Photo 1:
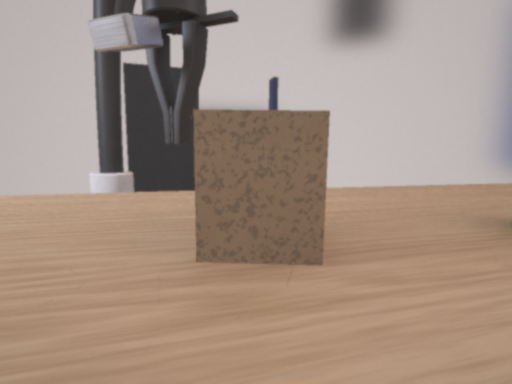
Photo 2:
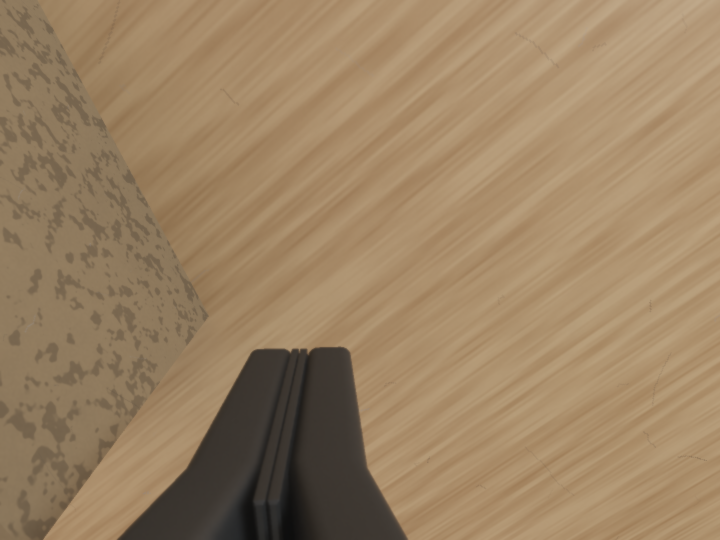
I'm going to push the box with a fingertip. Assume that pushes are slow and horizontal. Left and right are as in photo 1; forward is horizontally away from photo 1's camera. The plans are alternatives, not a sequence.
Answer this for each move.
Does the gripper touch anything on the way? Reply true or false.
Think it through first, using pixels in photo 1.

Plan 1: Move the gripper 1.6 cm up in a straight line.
Path of the gripper's tip: (178, 143) to (178, 128)
Height above the table: 8.1 cm to 9.7 cm
Nothing is in the way.
Answer: false

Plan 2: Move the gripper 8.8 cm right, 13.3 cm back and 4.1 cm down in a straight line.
Path of the gripper's tip: (178, 143) to (264, 207)
Height above the table: 8.1 cm to 4.0 cm
After 5.7 cm, a finger hits the box at (216, 121).
Answer: true
